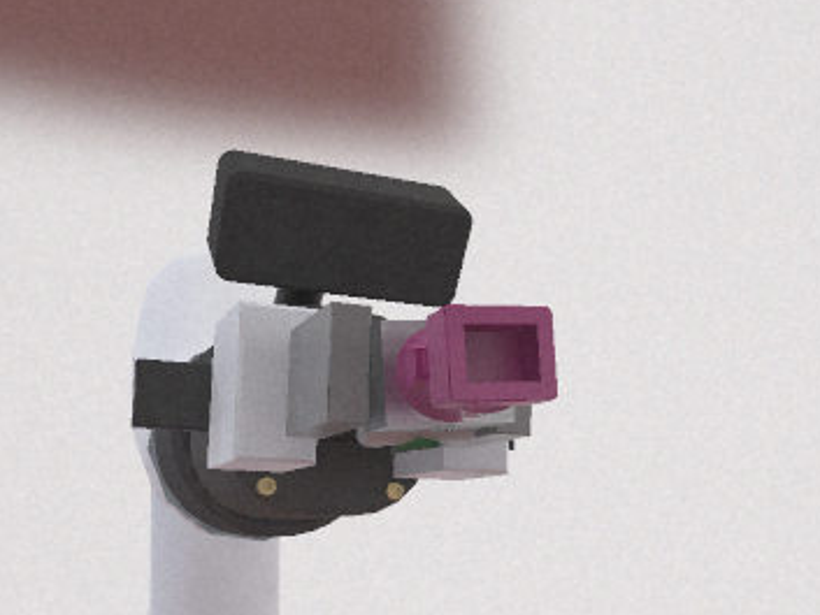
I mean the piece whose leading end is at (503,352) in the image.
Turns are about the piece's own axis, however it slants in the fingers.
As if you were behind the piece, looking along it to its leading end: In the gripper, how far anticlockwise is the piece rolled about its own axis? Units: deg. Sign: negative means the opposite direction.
-5.7
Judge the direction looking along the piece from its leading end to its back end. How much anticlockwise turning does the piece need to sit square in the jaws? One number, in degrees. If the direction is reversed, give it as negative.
-5.7
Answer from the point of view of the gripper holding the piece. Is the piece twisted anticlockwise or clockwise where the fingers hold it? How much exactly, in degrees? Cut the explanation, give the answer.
5.7 deg clockwise
